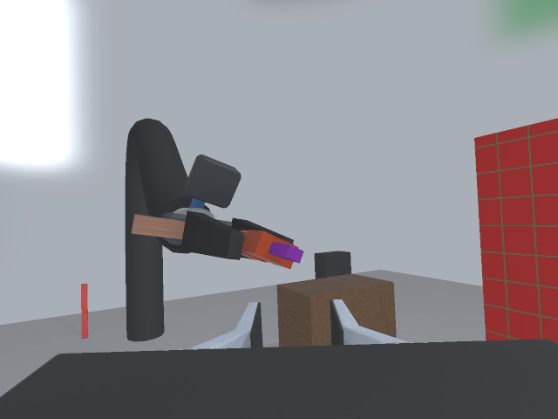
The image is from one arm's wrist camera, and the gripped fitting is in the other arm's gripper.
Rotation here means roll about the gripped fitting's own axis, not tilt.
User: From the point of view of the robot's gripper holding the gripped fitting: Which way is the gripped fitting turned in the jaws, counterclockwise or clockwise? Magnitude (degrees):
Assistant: counterclockwise, 15 deg
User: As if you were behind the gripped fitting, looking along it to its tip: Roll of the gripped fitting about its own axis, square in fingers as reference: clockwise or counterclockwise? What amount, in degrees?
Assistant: counterclockwise, 15 deg
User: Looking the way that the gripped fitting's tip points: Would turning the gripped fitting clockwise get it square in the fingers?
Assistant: yes
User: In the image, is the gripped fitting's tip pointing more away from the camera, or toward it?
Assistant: toward
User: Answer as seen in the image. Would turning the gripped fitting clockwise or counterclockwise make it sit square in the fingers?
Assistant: counterclockwise
